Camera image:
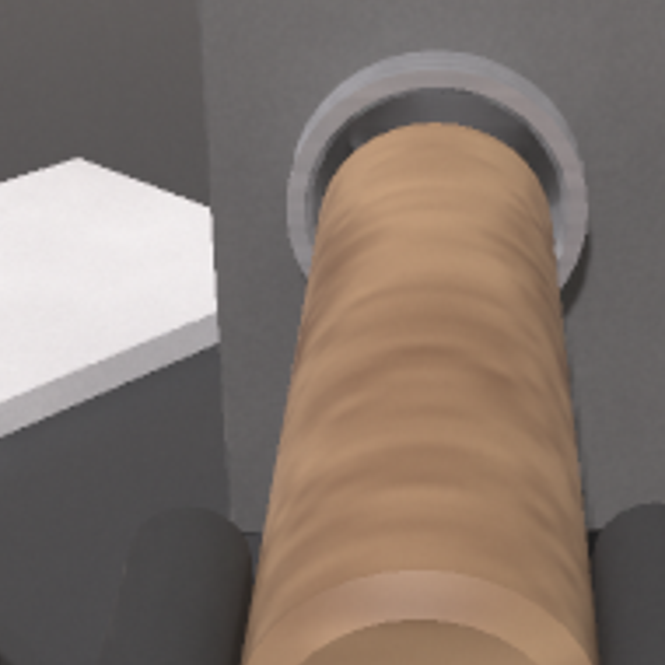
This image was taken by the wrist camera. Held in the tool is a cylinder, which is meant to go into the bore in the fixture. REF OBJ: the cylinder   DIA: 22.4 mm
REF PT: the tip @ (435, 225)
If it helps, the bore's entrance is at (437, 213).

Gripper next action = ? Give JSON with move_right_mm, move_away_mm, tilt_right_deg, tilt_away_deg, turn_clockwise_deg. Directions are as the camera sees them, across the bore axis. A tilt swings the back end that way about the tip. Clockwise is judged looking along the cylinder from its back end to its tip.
{"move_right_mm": 0.1, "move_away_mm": 1.2, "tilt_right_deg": 0, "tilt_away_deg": 0, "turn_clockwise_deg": 0}

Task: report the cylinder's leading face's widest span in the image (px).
190 px

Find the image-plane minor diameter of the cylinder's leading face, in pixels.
174 px

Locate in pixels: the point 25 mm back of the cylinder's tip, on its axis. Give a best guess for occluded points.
(432, 338)

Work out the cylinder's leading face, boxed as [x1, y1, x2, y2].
[341, 136, 530, 310]

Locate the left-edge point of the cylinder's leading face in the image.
(340, 222)

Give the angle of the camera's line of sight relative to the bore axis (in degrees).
22.3 degrees

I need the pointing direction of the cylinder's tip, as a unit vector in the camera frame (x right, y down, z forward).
[-0.02, -0.40, 0.92]

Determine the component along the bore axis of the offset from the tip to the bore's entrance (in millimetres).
6.1 mm

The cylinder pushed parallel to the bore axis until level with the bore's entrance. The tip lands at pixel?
(436, 201)
